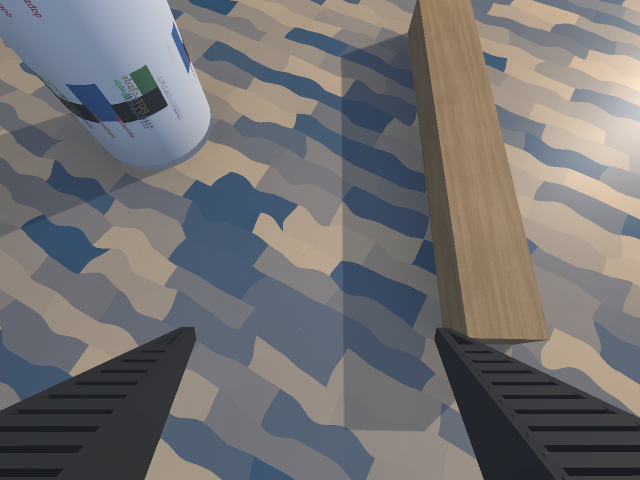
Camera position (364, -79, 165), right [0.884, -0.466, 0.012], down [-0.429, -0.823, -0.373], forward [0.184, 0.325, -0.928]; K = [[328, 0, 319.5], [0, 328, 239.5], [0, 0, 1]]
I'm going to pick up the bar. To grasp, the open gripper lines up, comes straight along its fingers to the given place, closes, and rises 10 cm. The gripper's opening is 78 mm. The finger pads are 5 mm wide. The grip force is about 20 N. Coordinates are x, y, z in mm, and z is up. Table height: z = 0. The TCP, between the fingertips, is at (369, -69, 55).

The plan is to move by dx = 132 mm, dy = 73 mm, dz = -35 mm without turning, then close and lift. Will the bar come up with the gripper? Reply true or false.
true

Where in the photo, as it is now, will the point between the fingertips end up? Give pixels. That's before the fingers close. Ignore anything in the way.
(461, 111)
